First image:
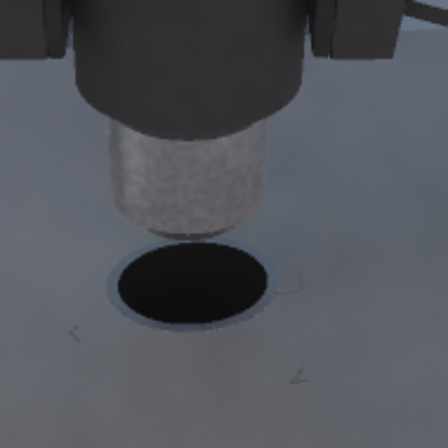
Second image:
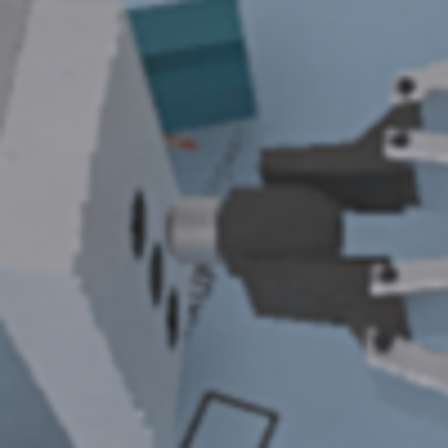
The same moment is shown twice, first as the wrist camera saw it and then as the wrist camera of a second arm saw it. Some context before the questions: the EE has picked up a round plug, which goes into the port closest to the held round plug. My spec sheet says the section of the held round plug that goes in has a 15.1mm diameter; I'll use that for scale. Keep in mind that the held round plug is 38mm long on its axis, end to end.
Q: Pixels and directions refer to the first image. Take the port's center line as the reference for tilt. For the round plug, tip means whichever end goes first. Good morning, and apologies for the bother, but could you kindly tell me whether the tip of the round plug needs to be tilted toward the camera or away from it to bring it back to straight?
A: Toward
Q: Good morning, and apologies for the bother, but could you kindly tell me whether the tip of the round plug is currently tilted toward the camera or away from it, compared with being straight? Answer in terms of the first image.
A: Away
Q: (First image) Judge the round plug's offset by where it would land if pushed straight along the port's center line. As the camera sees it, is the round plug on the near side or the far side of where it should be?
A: the far side
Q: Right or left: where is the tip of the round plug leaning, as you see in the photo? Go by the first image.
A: left
